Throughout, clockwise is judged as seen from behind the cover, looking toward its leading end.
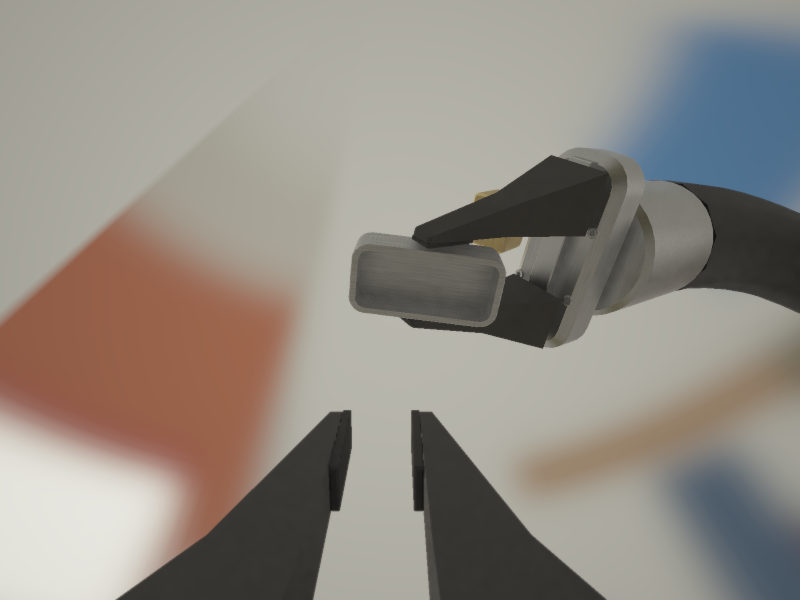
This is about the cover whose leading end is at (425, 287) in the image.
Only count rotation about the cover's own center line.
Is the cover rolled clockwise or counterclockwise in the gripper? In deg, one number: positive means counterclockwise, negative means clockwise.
-3

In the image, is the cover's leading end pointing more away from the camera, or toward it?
toward
